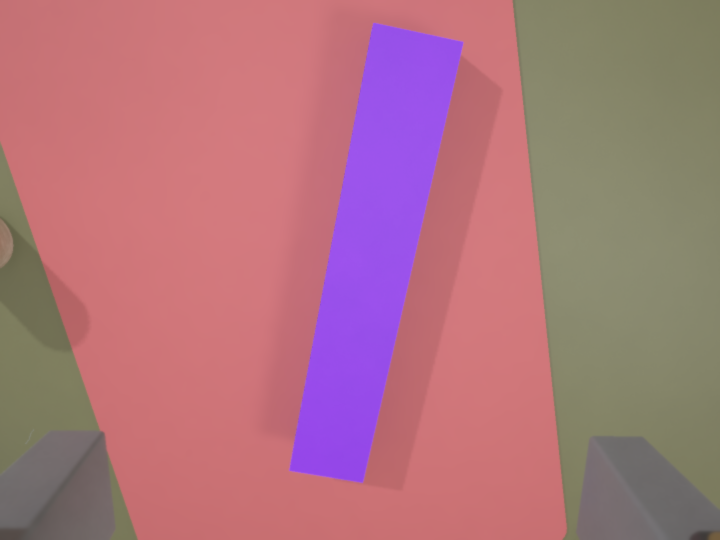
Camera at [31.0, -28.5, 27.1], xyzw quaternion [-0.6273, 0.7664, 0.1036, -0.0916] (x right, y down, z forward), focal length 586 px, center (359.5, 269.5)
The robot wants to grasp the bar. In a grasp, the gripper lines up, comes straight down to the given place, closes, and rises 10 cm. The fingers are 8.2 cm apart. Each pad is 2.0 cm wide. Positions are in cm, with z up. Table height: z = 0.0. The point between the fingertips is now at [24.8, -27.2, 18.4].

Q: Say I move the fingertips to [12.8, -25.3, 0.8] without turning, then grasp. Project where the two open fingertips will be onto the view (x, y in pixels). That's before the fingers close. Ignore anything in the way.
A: [283, 473] and [441, 475]

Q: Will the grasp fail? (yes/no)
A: yes

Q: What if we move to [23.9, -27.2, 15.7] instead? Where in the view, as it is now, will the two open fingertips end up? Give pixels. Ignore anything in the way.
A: [170, 440] and [541, 444]

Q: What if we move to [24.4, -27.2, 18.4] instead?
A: [117, 501] and [584, 506]

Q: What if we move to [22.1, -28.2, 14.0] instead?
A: [250, 455] and [568, 458]

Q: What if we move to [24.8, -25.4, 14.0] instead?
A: [112, 385] and [446, 389]

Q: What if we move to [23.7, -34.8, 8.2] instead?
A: [455, 283] and [696, 286]
